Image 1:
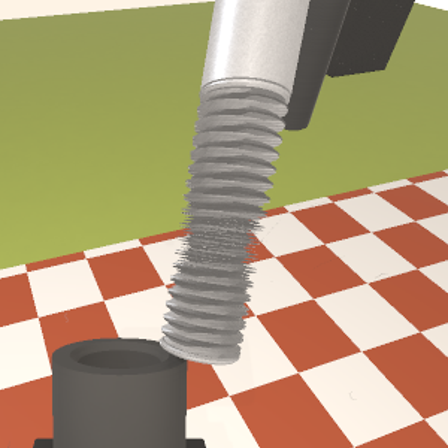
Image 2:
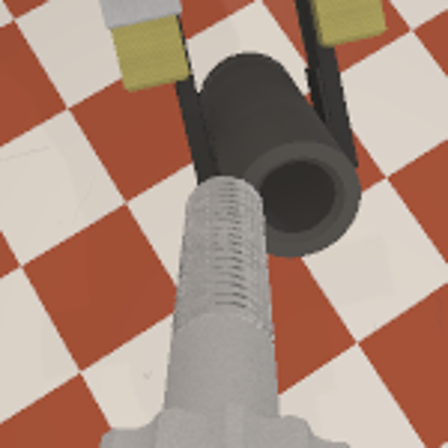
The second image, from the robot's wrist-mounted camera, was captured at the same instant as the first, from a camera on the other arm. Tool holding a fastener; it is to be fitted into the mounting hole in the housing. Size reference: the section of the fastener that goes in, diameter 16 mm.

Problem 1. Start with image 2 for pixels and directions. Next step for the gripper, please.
Tilt the fastener's rear end 7.7° to the right and 3.9° away from the viewer, pivoting on its leading end. Shift the fastener 14.6 mm to the right and 5.4 mm away from the viewer. Then slide it straight in.

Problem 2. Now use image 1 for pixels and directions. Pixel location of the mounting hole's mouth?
[119, 353]

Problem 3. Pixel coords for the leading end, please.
[198, 351]

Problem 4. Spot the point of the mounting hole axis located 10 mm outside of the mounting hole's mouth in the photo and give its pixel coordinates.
[119, 304]

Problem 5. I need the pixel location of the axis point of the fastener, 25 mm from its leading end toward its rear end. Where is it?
[221, 222]

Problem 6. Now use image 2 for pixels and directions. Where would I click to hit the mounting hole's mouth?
[298, 201]

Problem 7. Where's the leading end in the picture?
[224, 209]

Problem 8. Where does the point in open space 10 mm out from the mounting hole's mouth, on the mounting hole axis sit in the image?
[309, 224]

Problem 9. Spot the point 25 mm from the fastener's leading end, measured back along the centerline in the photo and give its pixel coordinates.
[223, 275]

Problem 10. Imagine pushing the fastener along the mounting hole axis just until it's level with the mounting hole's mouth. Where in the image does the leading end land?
[223, 206]

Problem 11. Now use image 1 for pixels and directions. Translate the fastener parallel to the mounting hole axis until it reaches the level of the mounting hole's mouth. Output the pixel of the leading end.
[198, 357]

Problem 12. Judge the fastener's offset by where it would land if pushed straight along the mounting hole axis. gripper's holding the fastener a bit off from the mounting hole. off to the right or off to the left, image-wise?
to the right

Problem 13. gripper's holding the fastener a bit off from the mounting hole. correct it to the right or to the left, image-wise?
to the left
